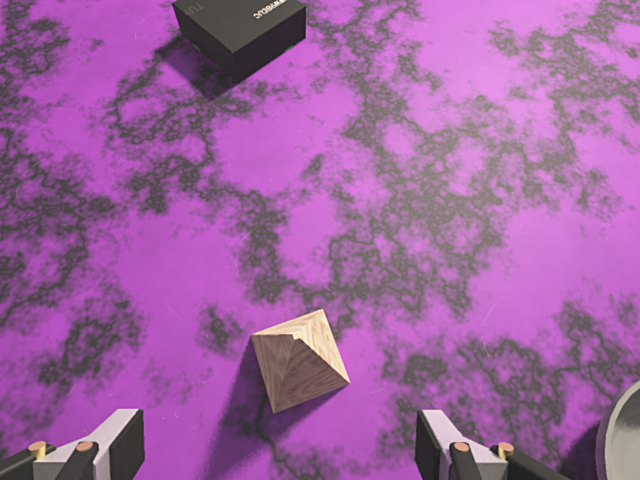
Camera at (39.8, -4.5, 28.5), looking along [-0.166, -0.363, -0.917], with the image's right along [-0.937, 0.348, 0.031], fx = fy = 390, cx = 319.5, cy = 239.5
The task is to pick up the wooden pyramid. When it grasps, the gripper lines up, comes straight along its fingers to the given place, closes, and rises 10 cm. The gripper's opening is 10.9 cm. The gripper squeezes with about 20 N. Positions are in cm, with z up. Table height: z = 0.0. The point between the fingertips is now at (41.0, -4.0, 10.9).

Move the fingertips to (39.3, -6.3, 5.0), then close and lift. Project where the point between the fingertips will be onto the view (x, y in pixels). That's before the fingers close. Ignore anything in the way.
(302, 375)

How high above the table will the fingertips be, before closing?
5.0 cm

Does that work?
Yes.
